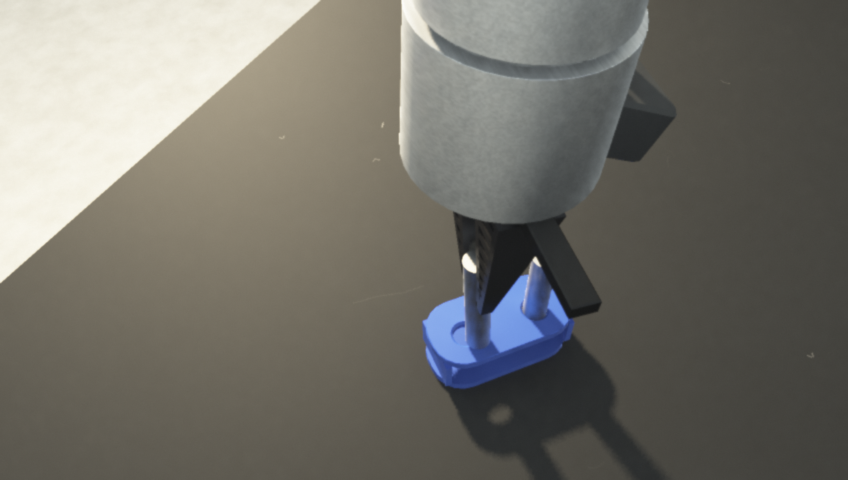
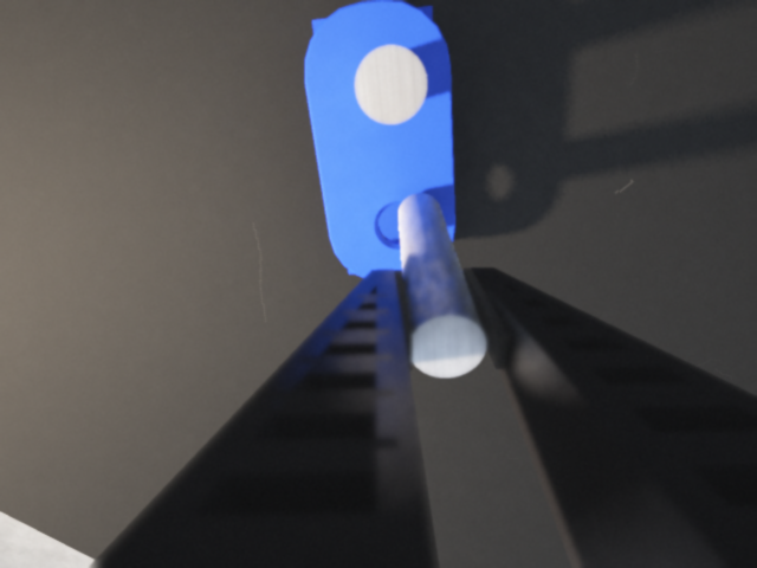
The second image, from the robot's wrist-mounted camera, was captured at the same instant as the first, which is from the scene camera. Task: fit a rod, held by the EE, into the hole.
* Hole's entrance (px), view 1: (465, 333)
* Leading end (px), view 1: (477, 338)
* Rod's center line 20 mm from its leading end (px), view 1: (477, 315)
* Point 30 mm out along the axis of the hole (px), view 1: (468, 298)
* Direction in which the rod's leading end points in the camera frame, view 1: [0.06, 0.62, 0.78]
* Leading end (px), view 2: (419, 213)
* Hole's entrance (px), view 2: (399, 225)
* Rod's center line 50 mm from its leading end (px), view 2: (439, 310)
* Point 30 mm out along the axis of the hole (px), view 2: (404, 266)
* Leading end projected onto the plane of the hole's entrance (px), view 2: (418, 211)
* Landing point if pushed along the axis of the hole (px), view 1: (477, 340)

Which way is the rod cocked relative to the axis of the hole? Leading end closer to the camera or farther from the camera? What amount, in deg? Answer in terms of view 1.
Farther, 1°

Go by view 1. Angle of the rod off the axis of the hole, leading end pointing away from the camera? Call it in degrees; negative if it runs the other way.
1

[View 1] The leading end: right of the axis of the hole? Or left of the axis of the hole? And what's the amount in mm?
Right, 5.9 mm

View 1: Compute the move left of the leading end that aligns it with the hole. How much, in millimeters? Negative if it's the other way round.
5.9

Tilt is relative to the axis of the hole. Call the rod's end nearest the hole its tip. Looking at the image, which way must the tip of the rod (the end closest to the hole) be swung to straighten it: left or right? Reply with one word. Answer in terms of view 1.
left

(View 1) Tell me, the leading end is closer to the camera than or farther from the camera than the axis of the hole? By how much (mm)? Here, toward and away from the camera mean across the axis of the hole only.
Closer, 3.3 mm

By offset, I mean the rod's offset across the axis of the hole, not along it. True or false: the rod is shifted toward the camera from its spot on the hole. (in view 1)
True

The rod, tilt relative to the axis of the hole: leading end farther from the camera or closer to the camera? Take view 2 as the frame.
Closer

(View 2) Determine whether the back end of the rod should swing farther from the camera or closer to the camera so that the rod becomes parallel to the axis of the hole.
Closer
